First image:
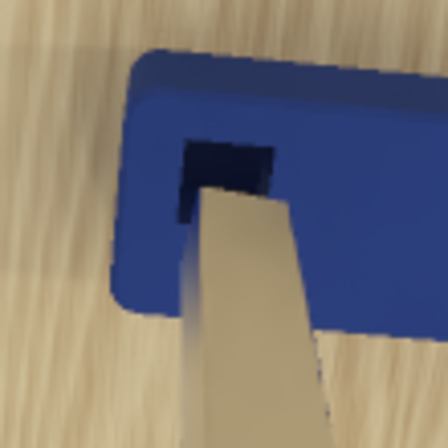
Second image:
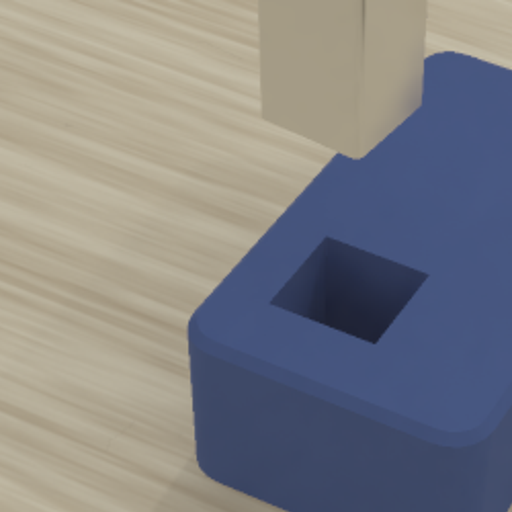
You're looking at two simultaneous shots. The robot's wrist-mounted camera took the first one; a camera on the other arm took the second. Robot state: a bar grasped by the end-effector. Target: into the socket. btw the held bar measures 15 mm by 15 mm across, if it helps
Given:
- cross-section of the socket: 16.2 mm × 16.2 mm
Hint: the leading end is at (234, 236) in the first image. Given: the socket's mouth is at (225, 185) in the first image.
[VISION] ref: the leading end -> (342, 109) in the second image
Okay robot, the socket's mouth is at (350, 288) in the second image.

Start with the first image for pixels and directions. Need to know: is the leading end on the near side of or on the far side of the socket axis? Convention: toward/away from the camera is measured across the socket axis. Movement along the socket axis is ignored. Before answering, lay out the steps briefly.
The first image: leading end at (234, 236), socket at (225, 185)
The second image: leading end at (342, 109), socket at (350, 288)
Let g be the gap along the axis, d the offset away from the first image's camera, and s the offset to the right in the first image
s ≈ 0.9 mm
In the first image it looks 8.3 mm out along the axis: 0.36 g + 0.93 d - 0.01 s = 8.3
In the second image it looks 21.9 mm out along the axis: 0.76 g - 0.18 d + 0.63 s = 21.9
Solving: g = 27.7 mm, d = -1.8 mm
=> Near side

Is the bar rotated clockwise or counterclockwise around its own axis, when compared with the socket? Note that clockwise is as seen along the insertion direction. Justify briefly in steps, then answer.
Across its leading end, its midline runs from (189, 228) to (280, 245)
Matched to the socket, that would run from (188, 232) to (280, 241)
So it's rolled about 6° clockwise
=> Clockwise

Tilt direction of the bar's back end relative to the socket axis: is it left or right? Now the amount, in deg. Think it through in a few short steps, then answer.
Leading end at (234, 236)
50 mm back along its center line: (248, 390)
If it were straight, that would be at (247, 393)
The difference has a component of 0.5 px right
At about 7.85 px/mm, that's 0.5 / 7.85 = 0.1 mm
Its back end leans asin(0.1 / 50) = 0° that way
=> 0°
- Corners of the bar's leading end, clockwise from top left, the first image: (199, 185), (291, 203), (269, 286), (179, 269)
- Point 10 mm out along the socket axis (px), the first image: (226, 206)
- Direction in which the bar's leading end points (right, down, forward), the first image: [0.01, -0.45, 0.89]
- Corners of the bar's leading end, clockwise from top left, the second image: (257, 116), (326, 60), (425, 101), (358, 161)
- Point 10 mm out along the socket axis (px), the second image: (351, 230)
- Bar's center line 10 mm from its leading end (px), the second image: (343, 38)
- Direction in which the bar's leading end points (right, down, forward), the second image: [-0.05, 0.63, 0.78]
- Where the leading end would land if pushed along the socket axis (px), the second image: (339, 281)
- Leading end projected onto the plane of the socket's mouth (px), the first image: (229, 175)
